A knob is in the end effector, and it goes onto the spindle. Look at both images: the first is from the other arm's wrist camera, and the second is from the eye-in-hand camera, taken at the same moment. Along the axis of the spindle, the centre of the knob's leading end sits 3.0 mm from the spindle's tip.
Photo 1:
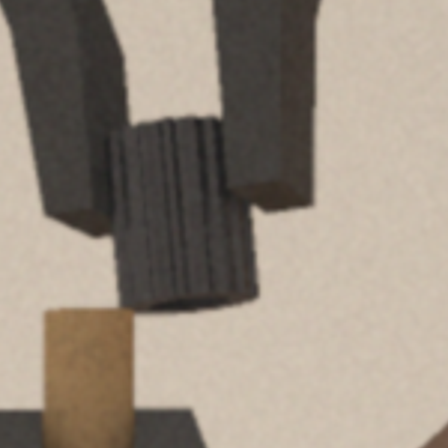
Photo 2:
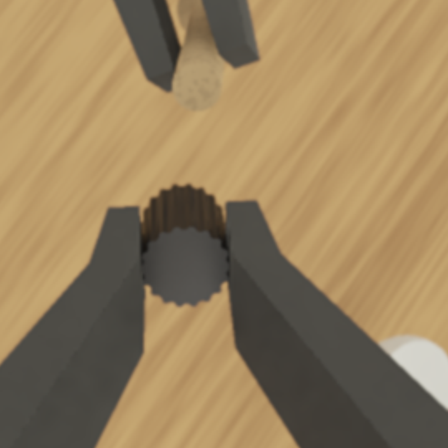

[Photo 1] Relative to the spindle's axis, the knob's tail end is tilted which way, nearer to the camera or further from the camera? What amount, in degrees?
further, 2°
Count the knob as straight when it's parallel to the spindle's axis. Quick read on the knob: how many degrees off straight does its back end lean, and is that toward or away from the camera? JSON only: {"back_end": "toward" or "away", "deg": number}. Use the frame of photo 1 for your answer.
{"back_end": "away", "deg": 2}
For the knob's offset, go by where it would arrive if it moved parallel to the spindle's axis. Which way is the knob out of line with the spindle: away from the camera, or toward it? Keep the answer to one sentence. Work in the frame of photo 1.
It is out of line away from the camera.
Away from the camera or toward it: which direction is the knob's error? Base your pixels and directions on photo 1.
Away from the camera.
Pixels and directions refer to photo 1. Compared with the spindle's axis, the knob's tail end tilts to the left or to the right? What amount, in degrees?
left, 5°
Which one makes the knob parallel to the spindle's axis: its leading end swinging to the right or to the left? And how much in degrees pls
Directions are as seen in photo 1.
left, 5°
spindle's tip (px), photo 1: (88, 311)
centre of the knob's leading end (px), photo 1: (189, 304)
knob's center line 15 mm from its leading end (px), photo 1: (176, 162)
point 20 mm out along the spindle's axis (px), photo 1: (86, 98)
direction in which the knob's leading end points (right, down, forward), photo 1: [0.09, 1.00, -0.01]
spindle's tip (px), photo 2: (196, 87)
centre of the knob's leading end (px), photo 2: (183, 221)
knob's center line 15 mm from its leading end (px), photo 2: (185, 259)
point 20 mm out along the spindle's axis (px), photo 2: (189, 125)
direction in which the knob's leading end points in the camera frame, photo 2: [-0.02, -0.43, 0.90]
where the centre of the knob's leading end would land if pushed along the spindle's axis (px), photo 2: (184, 214)
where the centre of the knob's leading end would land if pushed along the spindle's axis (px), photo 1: (189, 332)
